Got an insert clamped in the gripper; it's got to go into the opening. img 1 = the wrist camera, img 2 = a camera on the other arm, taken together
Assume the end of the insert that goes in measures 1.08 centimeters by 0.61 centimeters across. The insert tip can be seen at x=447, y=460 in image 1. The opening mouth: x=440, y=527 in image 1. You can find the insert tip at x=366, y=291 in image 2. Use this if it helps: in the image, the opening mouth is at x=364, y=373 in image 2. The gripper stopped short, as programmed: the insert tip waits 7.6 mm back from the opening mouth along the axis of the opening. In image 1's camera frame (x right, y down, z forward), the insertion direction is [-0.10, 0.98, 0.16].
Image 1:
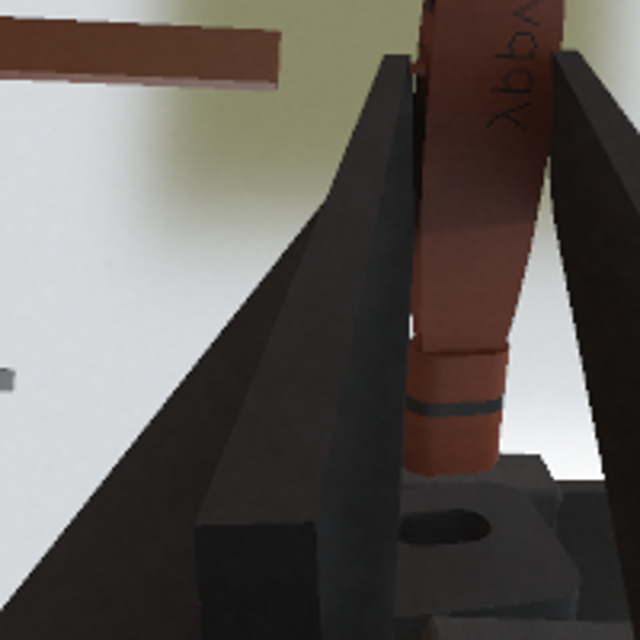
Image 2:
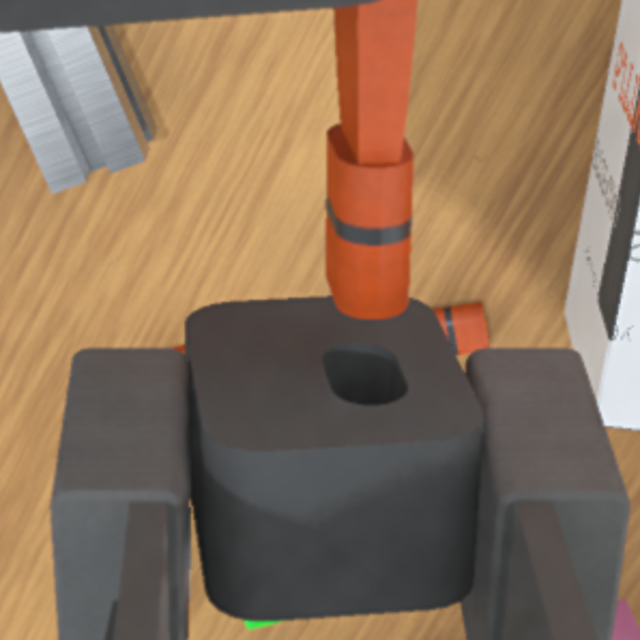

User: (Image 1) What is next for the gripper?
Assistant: It's lined up and straight, so slide it straight in.
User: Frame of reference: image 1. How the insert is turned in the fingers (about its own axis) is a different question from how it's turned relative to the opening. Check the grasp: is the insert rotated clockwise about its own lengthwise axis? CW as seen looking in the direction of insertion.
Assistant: No
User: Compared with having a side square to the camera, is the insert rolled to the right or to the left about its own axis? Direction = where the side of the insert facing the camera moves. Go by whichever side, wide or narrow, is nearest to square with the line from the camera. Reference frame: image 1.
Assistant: Right
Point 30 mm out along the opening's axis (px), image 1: x=466, y=258
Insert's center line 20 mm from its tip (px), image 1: x=465, y=280
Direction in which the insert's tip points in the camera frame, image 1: [-0.10, 0.98, 0.16]
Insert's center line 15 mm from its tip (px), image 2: x=369, y=120
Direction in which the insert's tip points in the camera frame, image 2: [0.01, 0.92, 0.40]
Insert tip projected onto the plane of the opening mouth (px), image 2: x=364, y=373
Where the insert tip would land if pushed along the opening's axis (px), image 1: x=440, y=527
